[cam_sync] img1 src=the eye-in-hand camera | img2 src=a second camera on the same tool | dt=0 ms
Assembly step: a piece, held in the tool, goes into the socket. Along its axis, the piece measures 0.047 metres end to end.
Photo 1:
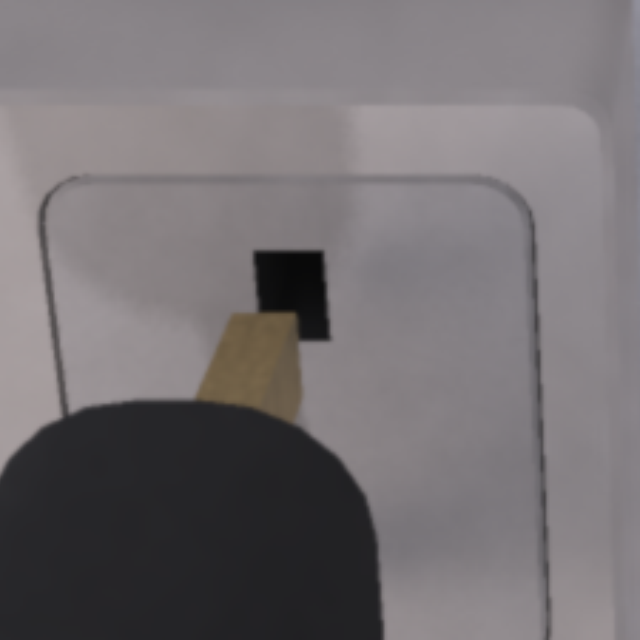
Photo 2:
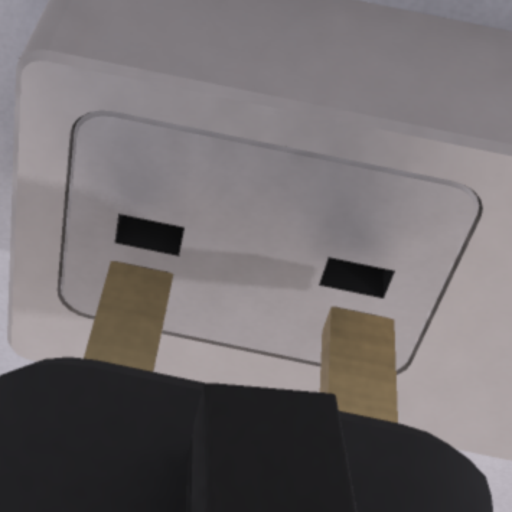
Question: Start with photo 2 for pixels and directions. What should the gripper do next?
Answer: It's lined up and straight, so push it straight in.
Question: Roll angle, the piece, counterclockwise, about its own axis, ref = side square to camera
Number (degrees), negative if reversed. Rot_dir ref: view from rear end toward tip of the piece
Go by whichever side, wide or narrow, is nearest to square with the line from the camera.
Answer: -6
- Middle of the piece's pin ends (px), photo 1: (282, 493)
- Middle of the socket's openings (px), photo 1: (303, 435)
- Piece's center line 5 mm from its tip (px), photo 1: (262, 553)
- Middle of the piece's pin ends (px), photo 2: (249, 298)
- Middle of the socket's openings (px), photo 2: (252, 256)
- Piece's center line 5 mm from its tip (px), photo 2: (243, 342)
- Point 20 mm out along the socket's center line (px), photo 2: (230, 441)
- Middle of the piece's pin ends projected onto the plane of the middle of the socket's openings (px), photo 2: (254, 257)
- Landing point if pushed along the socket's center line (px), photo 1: (302, 437)
